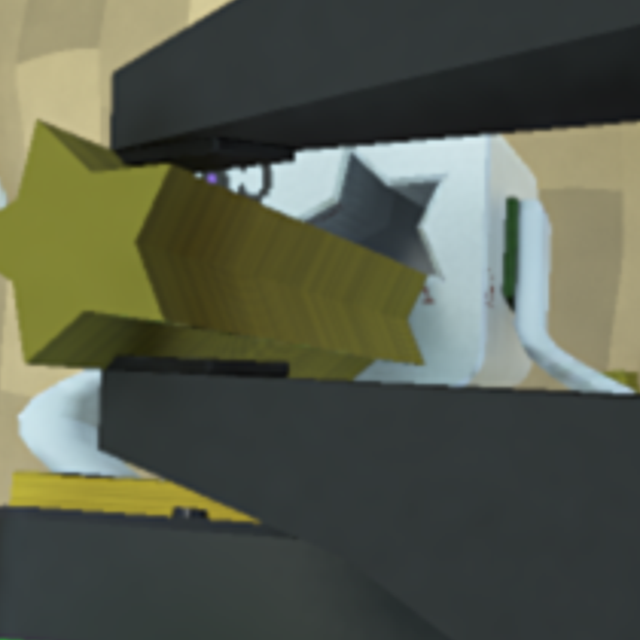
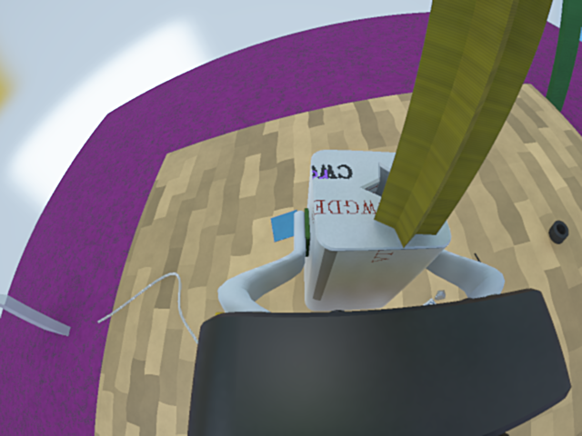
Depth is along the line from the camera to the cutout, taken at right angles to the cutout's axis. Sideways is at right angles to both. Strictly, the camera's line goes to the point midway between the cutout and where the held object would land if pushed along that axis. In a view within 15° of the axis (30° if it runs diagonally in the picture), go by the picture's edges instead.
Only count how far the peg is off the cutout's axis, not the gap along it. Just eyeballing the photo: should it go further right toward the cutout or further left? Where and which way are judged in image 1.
It should go further right.
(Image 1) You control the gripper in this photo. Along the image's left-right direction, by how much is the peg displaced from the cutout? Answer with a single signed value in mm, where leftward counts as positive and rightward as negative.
+0.7 mm
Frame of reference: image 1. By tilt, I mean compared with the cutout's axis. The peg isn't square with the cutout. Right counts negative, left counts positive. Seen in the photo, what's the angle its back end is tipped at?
2°
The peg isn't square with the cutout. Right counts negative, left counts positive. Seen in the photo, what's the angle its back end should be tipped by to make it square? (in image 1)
-2°
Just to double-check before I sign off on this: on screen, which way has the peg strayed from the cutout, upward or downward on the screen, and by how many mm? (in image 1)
Downward, 12.1 mm
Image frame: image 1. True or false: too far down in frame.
True
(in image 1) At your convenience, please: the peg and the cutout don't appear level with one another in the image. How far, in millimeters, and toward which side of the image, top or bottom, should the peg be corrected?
Toward the top, 12.1 mm
